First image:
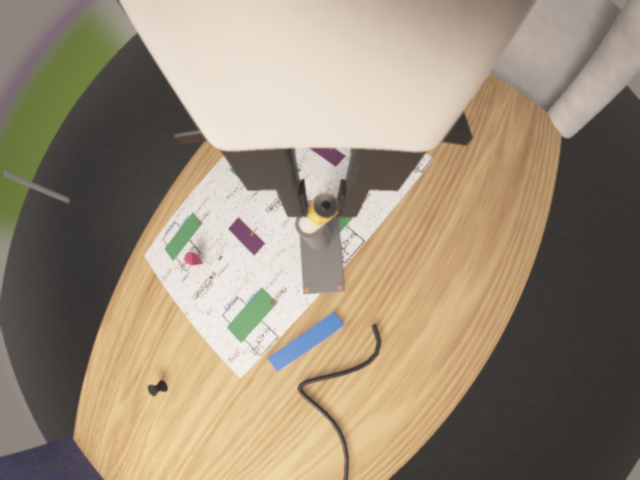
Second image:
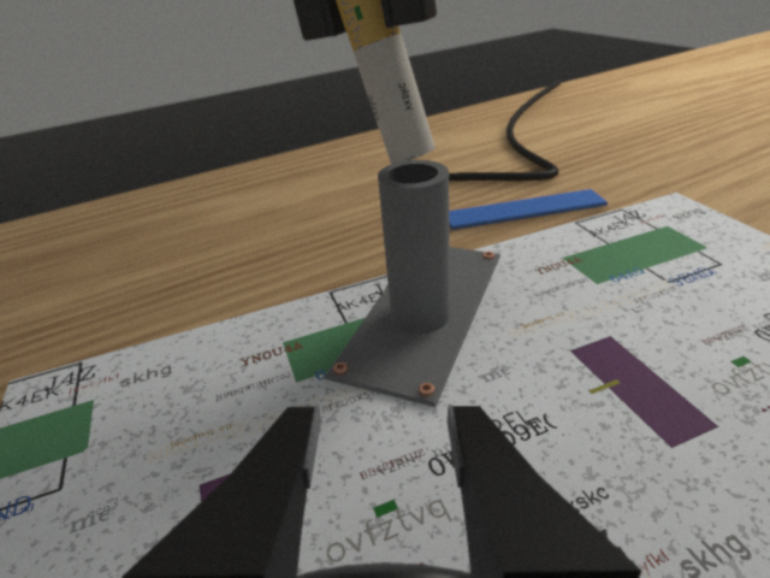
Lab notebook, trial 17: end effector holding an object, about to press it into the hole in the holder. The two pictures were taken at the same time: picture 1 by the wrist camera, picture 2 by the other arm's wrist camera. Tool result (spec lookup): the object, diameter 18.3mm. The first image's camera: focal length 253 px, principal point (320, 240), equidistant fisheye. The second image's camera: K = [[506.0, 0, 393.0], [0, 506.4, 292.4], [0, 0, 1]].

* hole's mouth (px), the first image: (309, 223)
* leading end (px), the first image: (309, 223)
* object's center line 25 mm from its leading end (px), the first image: (314, 217)
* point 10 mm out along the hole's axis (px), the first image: (307, 220)
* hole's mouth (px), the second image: (413, 173)
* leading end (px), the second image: (412, 155)
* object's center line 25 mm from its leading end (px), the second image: (392, 90)
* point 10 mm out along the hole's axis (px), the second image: (411, 148)
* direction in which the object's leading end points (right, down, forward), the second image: [0.32, 0.87, 0.36]
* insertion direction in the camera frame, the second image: [0.07, 0.81, 0.58]
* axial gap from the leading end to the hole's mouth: 0.006 m
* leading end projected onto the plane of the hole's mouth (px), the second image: (413, 171)
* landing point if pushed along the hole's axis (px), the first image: (310, 225)

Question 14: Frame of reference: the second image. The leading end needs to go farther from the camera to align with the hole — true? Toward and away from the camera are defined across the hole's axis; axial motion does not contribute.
no

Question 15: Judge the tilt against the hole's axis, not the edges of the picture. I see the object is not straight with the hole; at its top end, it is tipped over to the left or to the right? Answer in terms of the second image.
It is tipped to the left.

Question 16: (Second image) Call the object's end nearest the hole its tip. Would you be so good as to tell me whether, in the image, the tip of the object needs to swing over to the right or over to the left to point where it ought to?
It needs to swing 15° over to the left.

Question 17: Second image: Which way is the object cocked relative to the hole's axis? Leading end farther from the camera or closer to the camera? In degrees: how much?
13° closer

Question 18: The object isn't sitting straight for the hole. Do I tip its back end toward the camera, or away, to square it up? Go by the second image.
Toward
